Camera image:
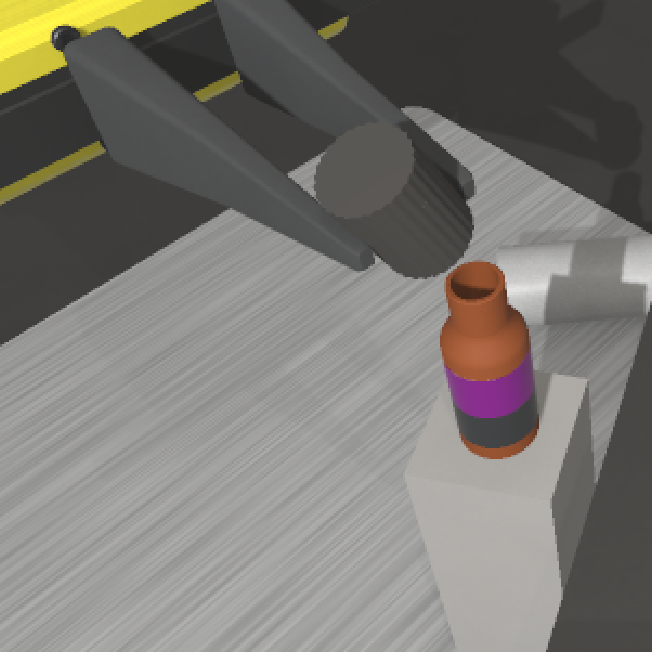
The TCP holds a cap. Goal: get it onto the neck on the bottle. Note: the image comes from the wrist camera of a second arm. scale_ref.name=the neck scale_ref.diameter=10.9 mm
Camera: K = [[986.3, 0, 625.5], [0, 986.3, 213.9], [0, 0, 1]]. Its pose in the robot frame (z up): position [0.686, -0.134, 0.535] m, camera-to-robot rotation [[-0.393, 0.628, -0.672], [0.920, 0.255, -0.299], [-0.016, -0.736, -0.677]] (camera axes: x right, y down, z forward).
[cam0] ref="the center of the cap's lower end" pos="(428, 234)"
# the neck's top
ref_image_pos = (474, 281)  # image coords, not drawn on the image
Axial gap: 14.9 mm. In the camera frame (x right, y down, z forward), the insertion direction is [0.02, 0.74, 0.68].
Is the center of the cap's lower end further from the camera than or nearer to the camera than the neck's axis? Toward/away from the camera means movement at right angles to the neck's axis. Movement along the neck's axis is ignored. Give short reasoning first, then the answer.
Bottom at (428, 234), neck at (474, 281)
Gap along the axis ≈ 14.9 mm
Pushed straight on, it lands at (441, 294)
Its miss has a component of 5.7 px nearer to the camera
Scale that way ≈ 3.97 px/mm
Offset = 5.7 / 3.97 = 1.4 mm
So: Nearer
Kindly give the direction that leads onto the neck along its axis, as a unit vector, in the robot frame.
[0.00, 0.00, -1.00]
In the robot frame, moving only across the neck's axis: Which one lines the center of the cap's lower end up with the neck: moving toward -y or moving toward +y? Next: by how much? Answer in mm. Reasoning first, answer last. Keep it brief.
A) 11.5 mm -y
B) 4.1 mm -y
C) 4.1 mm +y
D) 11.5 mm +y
Move to the right ≈ 6.3 mm, along [-0.62, 0.79, 0.00]
Move further from the camera ≈ 1.4 mm, along [-0.79, -0.62, 0.00]
y: 6.3 × 0.79 + 1.4 × -0.62 = 4.1 mm
So: C
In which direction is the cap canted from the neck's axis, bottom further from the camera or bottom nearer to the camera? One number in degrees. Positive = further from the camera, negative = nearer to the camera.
15
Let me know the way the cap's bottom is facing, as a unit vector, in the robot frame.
[-0.39, 0.10, -0.91]
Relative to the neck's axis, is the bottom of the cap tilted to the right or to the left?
Right
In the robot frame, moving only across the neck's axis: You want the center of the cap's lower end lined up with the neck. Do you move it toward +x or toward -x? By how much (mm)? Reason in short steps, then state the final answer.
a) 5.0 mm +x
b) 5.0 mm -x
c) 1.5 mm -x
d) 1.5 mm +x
Move to the right ≈ 6.3 mm, along [-0.62, 0.79, 0.00]
Move further from the camera ≈ 1.4 mm, along [-0.79, -0.62, 0.00]
x: 6.3 × -0.62 + 1.4 × -0.79 = -5.0 mm
So: b
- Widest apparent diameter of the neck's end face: 61 px
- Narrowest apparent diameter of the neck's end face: 43 px
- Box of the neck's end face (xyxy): [444, 260, 504, 303]
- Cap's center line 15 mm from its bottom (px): (387, 192)
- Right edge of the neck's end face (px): (504, 275)
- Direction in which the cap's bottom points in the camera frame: [0.26, 0.45, 0.85]
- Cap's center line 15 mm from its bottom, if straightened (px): (414, 166)
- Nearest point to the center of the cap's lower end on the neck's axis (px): (464, 221)
